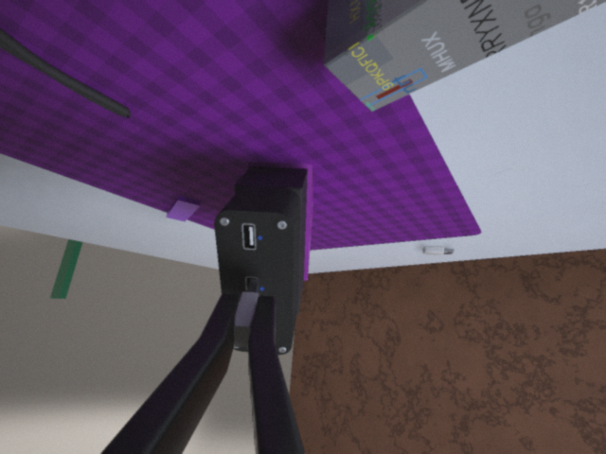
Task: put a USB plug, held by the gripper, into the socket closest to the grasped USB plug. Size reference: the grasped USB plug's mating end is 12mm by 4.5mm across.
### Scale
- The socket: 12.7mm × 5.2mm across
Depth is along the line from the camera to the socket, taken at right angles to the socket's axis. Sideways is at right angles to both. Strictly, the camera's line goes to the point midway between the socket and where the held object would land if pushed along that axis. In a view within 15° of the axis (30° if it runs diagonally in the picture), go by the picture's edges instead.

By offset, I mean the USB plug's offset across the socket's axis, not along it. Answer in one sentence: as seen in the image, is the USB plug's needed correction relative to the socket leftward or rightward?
Its needed correction is leftward.
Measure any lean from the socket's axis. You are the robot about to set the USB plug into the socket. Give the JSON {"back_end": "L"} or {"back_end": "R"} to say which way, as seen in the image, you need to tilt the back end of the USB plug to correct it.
{"back_end": "L"}
